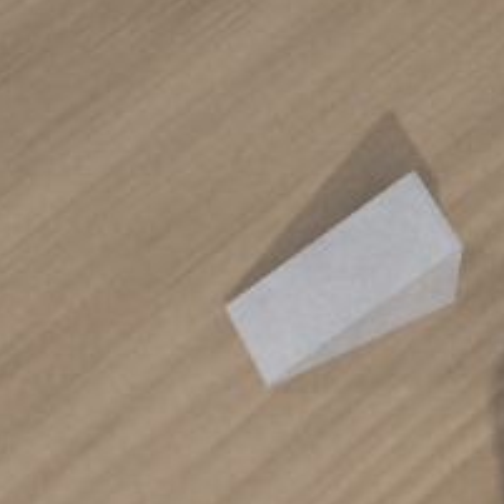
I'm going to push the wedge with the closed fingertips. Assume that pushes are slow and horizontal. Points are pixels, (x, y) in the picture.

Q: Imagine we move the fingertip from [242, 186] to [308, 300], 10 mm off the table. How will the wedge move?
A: It slides, and turns counterclockwise by about 30° (seen from above).
